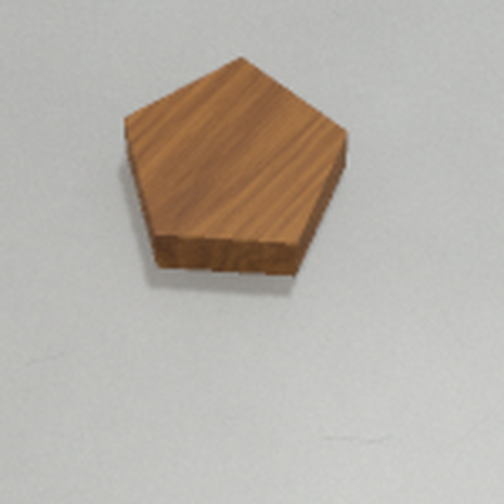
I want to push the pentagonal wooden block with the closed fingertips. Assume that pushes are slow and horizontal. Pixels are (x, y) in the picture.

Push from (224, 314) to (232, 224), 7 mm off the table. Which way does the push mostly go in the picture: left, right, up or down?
up

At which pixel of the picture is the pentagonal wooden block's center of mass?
(233, 173)

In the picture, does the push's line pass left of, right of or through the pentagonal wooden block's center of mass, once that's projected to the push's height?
Through it

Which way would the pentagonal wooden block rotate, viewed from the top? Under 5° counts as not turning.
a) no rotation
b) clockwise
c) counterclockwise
a
